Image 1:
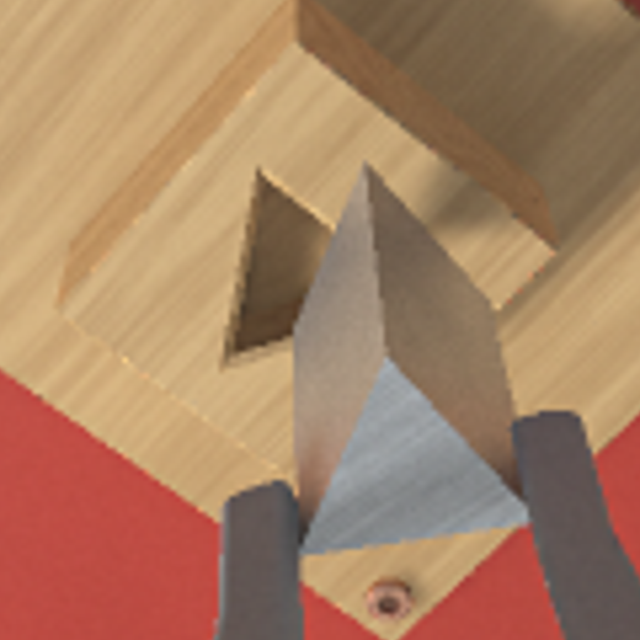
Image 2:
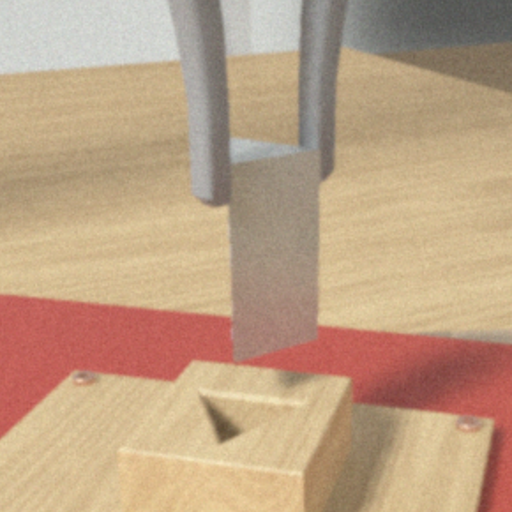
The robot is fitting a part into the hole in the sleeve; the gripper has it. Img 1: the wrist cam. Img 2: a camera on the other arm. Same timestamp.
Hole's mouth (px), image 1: (305,282)
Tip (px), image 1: (382,265)
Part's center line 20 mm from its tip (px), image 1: (394,364)
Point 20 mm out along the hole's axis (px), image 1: (306,372)
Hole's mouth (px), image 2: (241,410)
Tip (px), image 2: (261,340)
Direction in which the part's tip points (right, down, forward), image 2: [-0.01, 0.88, 0.48]
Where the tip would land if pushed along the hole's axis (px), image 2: (262,388)
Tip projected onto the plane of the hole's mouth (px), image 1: (378,220)
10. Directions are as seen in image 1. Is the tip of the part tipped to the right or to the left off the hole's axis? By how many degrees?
1° left
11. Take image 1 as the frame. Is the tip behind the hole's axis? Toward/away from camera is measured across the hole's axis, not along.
No
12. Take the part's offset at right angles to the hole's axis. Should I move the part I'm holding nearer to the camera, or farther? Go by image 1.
I should move it farther.
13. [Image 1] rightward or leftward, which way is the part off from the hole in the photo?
rightward
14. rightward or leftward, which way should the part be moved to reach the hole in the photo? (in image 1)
leftward
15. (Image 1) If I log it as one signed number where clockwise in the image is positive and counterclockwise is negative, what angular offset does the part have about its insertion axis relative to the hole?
10°
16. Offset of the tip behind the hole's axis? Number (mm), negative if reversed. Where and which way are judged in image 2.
9.6
